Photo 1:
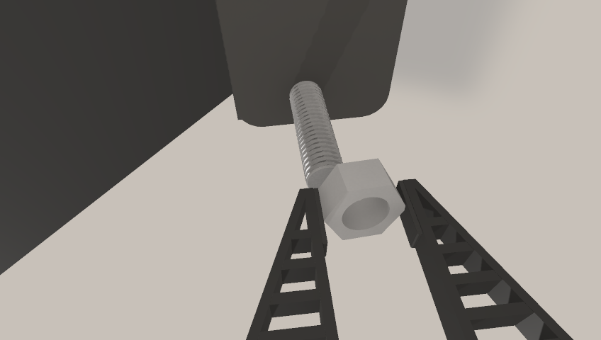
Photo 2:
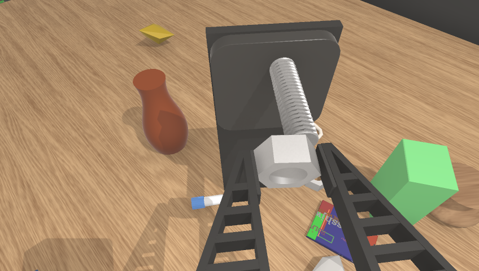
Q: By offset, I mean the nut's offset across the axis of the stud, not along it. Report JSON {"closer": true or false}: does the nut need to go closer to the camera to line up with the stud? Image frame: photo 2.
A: {"closer": false}
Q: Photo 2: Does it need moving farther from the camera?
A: Yes.
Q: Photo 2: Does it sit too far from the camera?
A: No.
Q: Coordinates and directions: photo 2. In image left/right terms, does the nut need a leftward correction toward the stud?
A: No
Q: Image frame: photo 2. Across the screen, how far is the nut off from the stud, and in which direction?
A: 9.2 mm to the left
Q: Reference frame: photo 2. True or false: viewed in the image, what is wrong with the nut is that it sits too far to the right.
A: False
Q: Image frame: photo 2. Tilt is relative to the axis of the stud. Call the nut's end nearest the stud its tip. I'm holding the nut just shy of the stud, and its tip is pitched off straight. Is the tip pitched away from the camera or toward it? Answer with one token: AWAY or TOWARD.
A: TOWARD
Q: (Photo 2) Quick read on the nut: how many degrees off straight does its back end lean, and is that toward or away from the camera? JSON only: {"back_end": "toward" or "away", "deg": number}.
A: {"back_end": "away", "deg": 4}
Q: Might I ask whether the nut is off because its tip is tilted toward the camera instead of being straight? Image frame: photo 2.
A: Yes
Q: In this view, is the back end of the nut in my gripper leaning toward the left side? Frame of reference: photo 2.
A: Yes
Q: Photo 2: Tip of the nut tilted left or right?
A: Right
